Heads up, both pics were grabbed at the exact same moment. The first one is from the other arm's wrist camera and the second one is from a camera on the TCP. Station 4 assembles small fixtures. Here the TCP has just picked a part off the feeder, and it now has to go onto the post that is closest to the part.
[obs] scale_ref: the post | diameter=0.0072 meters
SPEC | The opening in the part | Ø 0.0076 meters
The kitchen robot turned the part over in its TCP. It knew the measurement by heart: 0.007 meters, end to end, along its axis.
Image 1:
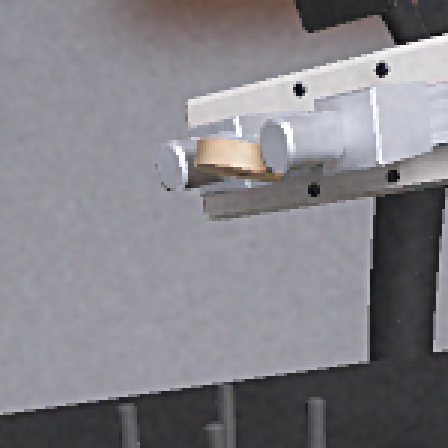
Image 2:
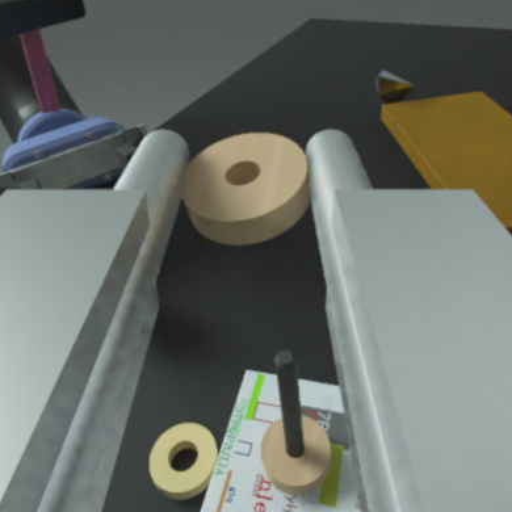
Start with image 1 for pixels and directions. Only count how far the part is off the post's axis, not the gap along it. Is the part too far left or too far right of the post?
right
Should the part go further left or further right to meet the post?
left
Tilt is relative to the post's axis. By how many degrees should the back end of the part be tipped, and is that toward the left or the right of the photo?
9.6°, toward the left.
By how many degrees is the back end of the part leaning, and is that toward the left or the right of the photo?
9.6°, toward the right.
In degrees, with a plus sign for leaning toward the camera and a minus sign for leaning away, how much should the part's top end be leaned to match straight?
+3.7°
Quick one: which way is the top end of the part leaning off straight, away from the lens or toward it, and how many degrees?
Away from the lens, 3.7°
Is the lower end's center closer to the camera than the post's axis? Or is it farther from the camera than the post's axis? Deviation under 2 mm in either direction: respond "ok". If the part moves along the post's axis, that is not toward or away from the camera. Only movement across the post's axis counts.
Farther
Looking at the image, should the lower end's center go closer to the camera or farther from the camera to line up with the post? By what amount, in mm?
11.0 mm closer
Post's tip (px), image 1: (214, 424)
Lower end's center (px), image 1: (237, 174)
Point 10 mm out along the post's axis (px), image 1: (213, 394)
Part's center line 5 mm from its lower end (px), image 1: (239, 156)
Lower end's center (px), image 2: (250, 197)
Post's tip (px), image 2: (285, 357)
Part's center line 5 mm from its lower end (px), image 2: (245, 180)
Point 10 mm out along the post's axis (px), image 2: (283, 337)
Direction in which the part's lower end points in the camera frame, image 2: [0.20, 0.74, 0.64]
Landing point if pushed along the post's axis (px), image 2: (276, 401)
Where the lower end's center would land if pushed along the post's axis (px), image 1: (247, 415)
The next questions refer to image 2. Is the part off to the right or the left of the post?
It's off to the left.
